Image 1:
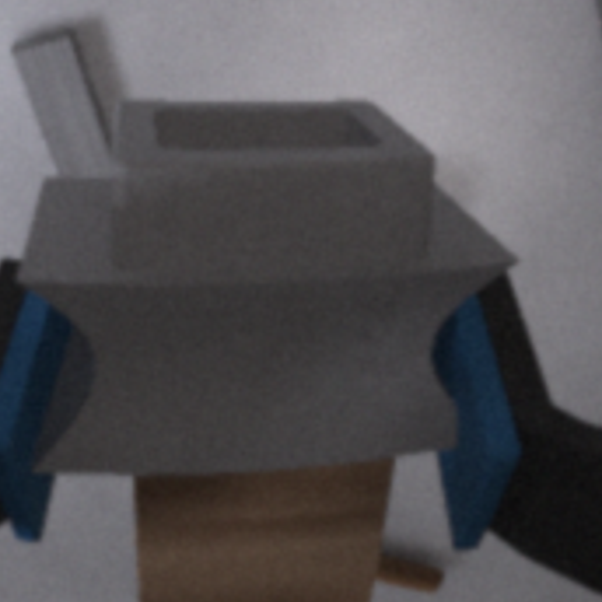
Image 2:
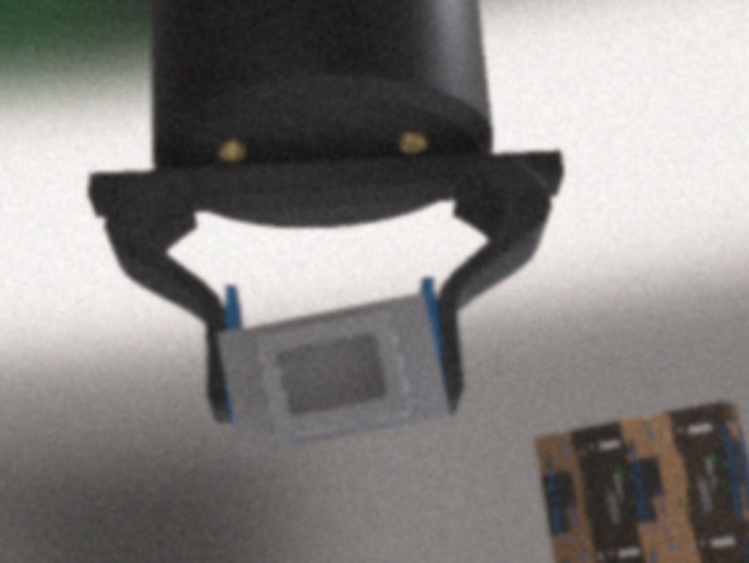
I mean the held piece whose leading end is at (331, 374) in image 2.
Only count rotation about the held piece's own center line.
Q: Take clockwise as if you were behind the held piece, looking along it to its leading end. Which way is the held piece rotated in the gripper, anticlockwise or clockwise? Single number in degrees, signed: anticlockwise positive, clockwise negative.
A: -9.1
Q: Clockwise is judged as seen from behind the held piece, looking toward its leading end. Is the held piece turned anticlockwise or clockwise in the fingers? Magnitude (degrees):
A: Clockwise, 9.1°
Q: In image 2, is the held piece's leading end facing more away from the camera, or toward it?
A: Toward
